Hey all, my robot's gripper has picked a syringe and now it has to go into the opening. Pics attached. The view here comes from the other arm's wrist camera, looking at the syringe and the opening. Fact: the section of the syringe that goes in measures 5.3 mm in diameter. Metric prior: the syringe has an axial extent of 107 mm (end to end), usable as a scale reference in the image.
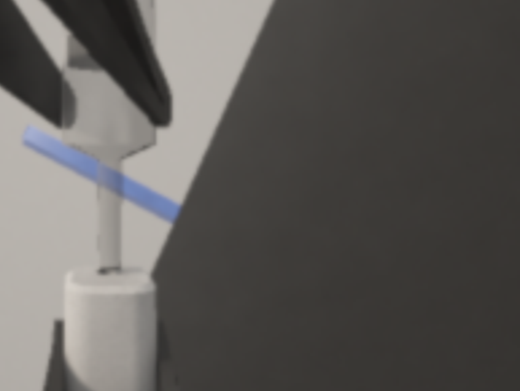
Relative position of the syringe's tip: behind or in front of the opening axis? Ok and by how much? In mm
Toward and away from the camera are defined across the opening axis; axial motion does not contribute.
Hard to tell from this view: probably between 6 mm in front and 5 mm behind. A closer look or another angle would help.

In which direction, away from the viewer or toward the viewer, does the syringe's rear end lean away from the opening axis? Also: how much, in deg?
0 degrees
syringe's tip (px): (110, 268)
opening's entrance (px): (110, 272)
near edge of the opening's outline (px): (110, 275)
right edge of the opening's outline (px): (124, 272)
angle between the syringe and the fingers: 68 degrees

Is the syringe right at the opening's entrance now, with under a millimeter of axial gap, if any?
yes
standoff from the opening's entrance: 1 mm
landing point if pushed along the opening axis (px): (110, 272)
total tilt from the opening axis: 0 degrees
